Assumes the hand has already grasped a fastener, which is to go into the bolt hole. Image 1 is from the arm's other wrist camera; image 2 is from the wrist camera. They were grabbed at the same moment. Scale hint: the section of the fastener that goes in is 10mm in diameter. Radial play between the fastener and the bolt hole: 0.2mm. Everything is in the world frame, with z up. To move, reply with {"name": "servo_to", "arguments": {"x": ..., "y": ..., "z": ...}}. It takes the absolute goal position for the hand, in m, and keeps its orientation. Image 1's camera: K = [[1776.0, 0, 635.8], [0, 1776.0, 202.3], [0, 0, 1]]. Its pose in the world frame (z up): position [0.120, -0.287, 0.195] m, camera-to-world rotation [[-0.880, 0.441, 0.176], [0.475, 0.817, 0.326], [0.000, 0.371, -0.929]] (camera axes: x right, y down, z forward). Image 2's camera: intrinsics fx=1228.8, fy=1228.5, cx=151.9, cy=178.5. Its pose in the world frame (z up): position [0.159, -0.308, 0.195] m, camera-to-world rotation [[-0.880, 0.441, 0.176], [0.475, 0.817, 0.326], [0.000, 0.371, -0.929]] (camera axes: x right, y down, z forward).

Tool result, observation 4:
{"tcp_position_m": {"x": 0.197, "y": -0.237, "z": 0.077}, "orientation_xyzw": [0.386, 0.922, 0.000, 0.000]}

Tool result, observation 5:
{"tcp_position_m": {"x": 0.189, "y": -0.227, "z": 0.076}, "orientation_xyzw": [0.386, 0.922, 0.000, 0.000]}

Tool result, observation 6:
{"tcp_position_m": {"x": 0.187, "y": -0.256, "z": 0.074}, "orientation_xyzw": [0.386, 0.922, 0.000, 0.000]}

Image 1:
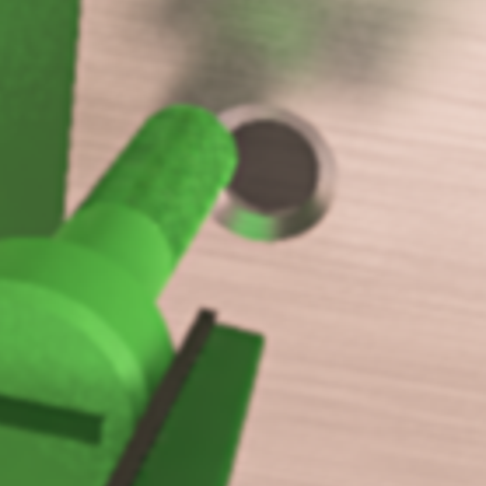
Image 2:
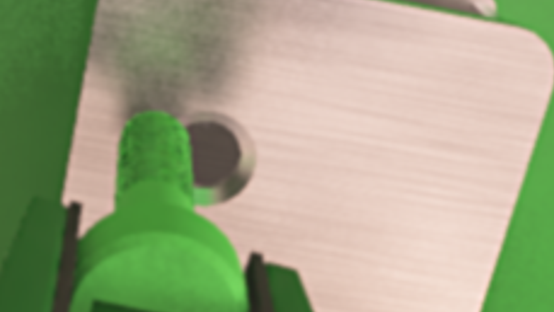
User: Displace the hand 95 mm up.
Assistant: {"name": "servo_to", "arguments": {"x": 0.187, "y": -0.256, "z": 0.169}}

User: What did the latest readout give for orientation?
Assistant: [0.386, 0.922, 0.000, 0.000]

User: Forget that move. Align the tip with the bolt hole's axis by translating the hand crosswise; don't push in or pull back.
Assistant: {"name": "servo_to", "arguments": {"x": 0.182, "y": -0.250, "z": 0.074}}

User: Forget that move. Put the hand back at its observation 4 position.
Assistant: {"name": "servo_to", "arguments": {"x": 0.197, "y": -0.237, "z": 0.077}}
